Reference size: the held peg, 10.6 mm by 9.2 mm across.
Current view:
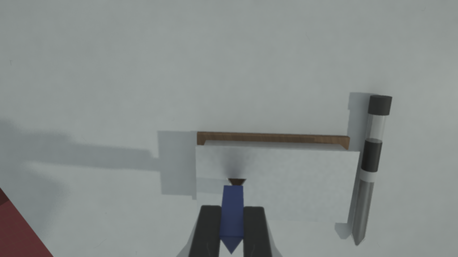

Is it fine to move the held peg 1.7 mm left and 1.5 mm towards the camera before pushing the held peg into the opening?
No. That move goes the wrong way. Shift the held peg 1.7 mm right and 1.5 mm towards the camera. Then push it straight in.

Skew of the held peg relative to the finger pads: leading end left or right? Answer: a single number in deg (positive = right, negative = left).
0.0
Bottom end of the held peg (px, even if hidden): (233, 189)
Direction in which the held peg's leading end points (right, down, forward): [0.04, -0.27, 0.96]
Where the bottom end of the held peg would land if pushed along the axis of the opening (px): (233, 185)
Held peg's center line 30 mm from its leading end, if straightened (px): (232, 226)
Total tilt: 0.0 degrees
